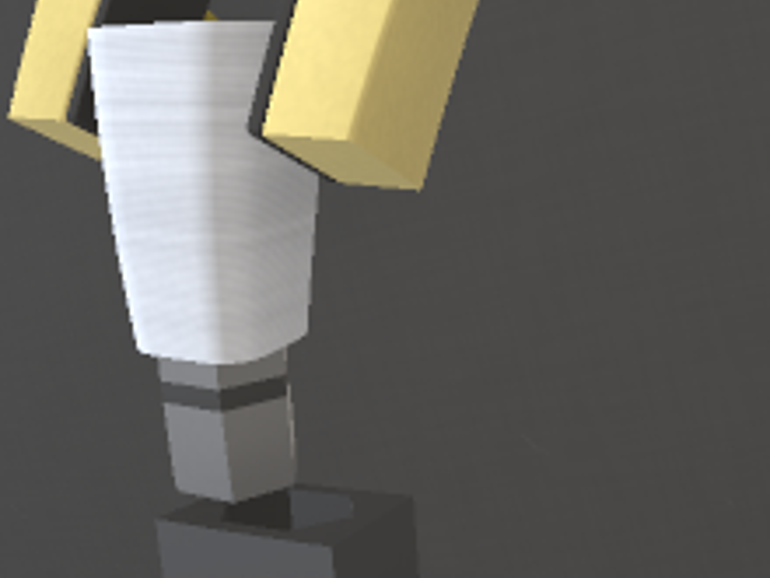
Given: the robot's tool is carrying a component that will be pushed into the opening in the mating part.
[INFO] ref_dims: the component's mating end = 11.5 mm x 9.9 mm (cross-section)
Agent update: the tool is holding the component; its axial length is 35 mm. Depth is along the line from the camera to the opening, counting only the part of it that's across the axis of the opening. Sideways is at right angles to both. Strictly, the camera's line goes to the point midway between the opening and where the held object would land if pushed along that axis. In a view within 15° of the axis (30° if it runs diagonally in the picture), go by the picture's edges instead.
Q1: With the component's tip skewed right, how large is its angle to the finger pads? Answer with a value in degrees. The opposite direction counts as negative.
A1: 2

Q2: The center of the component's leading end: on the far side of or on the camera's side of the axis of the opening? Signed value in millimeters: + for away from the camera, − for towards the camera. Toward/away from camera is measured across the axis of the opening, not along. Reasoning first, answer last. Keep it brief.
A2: Tip at (238, 474), opening at (287, 508)
Gap along the axis ≈ 1.4 mm
Pushed straight in, it lands at (239, 491)
Its miss has a component of 18.9 px away from the camera
Scale that way ≈ 3.33 px/mm
Offset = 18.9 / 3.33 = 5.7 mm
=> 5.7

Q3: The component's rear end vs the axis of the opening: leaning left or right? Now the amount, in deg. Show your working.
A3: Tip at (238, 474)
30 mm back along its center line: (212, 95)
If it were straight, that would be at (233, 98)
The difference has a component of 19.1 px left
At about 12.31 px/mm, that's 19.1 / 12.31 = 1.6 mm
Its rear end leans asin(1.6 / 30) = 3° that way, so its tip points right
=> Left, 3 degrees

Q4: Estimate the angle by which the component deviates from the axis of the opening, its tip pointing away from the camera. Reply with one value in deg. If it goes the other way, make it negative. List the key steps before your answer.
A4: If it were straight, the component would be seen about 76° from end-on
It's seen about 67° from end-on
Its rear end leans 76 - 67 = 9° towards the camera, so its tip points away from the camera
=> 9
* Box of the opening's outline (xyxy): [221, 489, 352, 529]
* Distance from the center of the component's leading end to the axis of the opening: 6.8 mm
